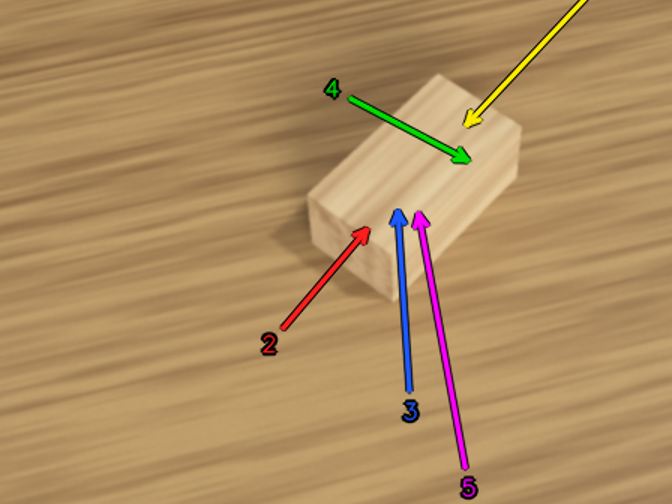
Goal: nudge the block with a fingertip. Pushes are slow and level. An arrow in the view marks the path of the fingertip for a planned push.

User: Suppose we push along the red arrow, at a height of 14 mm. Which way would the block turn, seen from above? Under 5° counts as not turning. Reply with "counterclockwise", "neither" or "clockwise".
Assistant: neither
